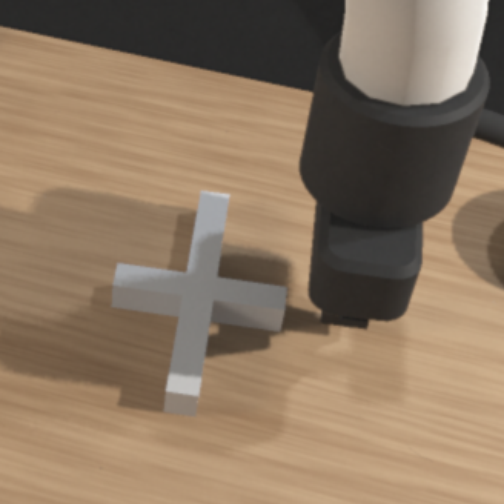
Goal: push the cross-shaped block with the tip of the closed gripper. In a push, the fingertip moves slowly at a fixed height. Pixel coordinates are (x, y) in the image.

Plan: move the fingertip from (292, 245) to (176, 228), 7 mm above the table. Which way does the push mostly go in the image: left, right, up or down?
left

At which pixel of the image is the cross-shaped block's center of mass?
(198, 297)

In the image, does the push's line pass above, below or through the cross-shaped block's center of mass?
Above it

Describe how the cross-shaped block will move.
It slides, and turns counterclockwise by about 25° (seen from above).
